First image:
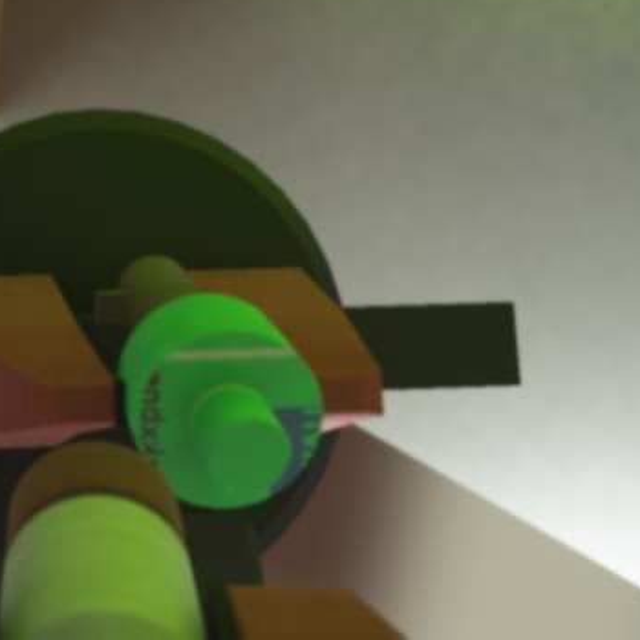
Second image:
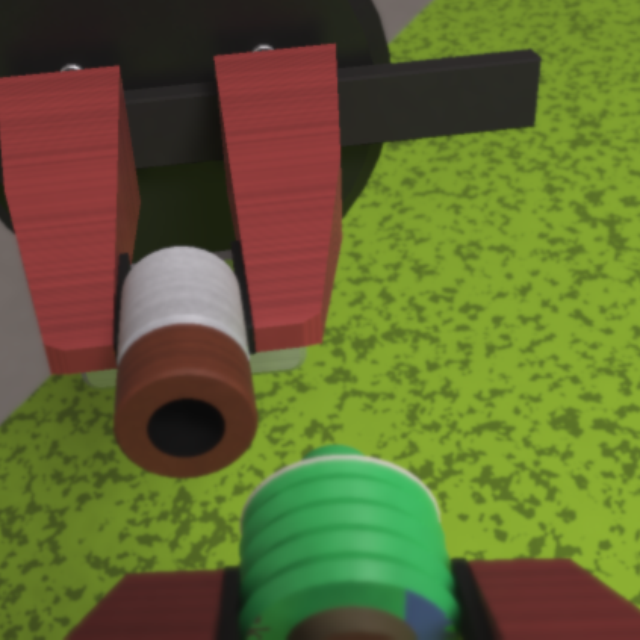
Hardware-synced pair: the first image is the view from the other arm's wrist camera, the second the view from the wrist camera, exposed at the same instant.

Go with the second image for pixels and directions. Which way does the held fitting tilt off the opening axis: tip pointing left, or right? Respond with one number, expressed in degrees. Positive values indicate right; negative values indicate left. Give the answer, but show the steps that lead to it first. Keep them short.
Tip at (334, 471)
10 mm back along its center line: (342, 560)
If it were straight, that would be at (355, 558)
The difference has a component of 12.7 px left
At about 11.86 px/mm, that's 12.7 / 11.86 = 1.1 mm
Its tail end leans asin(1.1 / 10) = 6° that way, so its tip points right
Answer: +6

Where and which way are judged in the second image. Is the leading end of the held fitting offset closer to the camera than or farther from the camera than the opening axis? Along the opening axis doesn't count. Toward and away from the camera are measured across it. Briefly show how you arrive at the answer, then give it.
Tip at (334, 471), opening at (186, 428)
Gap along the axis ≈ 4.4 mm
Pushed straight in, it lands at (326, 438)
Its miss has a component of 30.0 px farther from the camera
Scale that way ≈ 7.69 px/mm
Offset = 30.0 / 7.69 = 3.9 mm
Answer: farther

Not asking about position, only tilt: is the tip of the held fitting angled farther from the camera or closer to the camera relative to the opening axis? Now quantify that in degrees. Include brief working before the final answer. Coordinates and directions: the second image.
Tip at (334, 471)
10 mm back along its center line: (342, 560)
If it were straight, that would be at (355, 558)
The difference has a component of 0.4 px farther from the camera
At about 7.96 px/mm, that's 0.4 / 7.96 = 0.1 mm
Its tail end leans asin(0.1 / 10) = 1° that way, so its tip points closer to the camera
Answer: closer, 1°
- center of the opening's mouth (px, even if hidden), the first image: (93, 517)
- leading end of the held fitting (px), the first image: (250, 455)
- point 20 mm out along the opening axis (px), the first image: (87, 412)
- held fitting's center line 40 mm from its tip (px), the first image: (157, 299)
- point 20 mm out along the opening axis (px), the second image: (193, 610)
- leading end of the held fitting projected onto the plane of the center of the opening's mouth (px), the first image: (259, 481)
